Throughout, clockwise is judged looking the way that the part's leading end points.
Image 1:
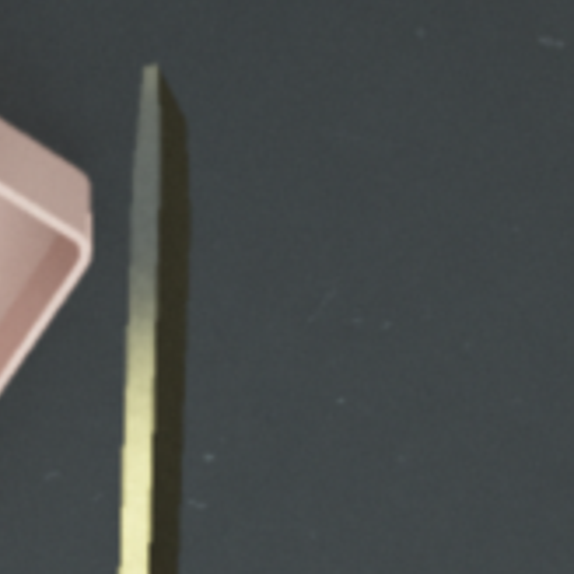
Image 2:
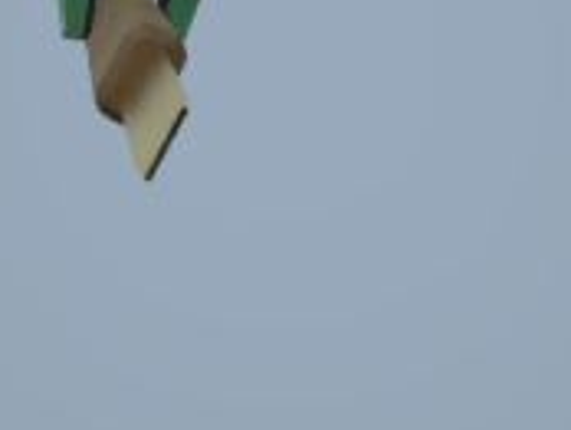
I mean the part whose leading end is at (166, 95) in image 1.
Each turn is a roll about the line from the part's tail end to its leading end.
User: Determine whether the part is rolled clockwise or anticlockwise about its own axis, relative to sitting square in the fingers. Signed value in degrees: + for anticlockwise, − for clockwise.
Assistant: 17.4
